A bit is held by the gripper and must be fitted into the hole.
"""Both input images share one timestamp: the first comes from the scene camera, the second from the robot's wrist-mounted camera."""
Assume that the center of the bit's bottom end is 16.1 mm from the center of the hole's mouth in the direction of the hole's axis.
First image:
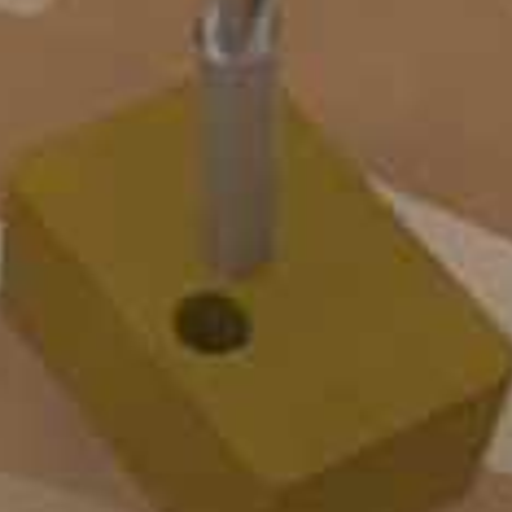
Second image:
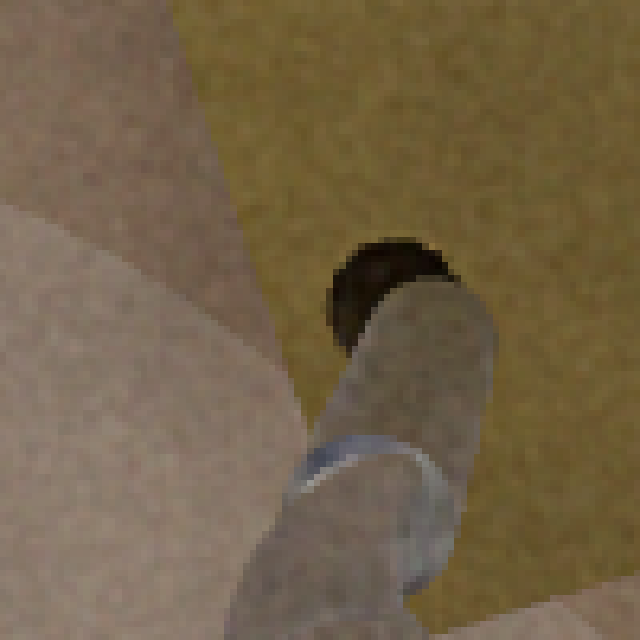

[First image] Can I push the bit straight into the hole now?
No. Swing the bit's back end 8 degrees to the right and 7 degrees further from the camera, pivoting on its leading end. Move the bit 2.3 mm to the left and 0.8 mm nearer to the camera. Then slide it straight in.
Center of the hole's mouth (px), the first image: [212, 322]
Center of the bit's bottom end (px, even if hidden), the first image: [240, 256]
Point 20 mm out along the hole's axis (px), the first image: [228, 241]
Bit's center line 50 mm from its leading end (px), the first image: [237, 44]
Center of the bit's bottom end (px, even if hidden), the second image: [433, 340]
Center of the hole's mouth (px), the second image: [395, 306]
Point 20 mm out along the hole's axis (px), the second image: [410, 345]
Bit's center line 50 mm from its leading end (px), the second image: [373, 506]
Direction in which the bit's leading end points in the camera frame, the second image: [0.12, -0.23, 0.96]
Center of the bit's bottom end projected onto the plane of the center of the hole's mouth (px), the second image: [419, 309]
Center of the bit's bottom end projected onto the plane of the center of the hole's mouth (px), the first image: [226, 321]
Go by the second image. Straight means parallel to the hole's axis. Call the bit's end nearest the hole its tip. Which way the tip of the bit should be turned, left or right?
It should be turned to the left.
